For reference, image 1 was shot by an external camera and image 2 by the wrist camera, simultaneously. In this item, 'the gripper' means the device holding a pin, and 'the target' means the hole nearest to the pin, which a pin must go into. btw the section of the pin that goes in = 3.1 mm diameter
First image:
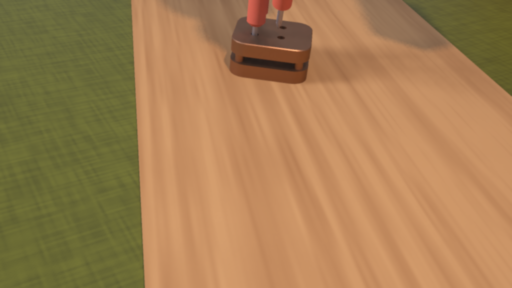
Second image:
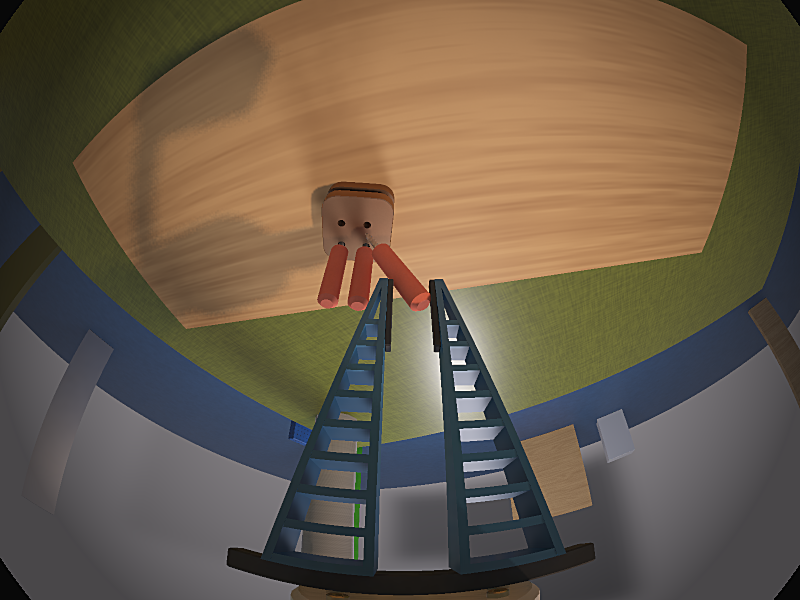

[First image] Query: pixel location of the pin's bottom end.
(278, 28)
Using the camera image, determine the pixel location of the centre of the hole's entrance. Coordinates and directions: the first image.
(281, 37)
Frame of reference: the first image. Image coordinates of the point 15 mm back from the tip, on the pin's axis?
(281, 9)
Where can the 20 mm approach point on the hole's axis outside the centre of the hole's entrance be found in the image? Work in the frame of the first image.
(285, 1)
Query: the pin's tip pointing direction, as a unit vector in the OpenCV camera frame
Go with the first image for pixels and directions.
[-0.07, 0.47, 0.88]
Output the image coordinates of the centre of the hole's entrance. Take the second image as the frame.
(367, 225)
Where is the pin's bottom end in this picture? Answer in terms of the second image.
(365, 233)
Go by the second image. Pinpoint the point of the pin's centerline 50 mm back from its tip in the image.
(411, 290)
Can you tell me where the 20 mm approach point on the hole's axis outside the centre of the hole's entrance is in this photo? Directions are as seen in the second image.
(363, 245)
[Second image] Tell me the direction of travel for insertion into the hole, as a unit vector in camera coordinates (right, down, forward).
[-0.01, -0.70, 0.71]
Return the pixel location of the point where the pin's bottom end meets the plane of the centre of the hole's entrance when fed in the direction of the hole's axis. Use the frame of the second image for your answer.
(366, 228)
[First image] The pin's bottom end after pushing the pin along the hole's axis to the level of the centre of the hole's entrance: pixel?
(276, 36)
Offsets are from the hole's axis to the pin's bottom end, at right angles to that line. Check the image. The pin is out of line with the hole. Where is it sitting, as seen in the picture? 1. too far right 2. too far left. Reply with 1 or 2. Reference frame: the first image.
2
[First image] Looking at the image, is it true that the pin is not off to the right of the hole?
Yes
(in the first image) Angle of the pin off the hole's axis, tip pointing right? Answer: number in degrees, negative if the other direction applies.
-2
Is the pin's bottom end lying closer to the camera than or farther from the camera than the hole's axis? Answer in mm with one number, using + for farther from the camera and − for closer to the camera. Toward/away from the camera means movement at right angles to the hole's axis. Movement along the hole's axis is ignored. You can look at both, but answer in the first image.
0.3
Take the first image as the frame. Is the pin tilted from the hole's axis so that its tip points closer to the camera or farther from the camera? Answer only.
farther
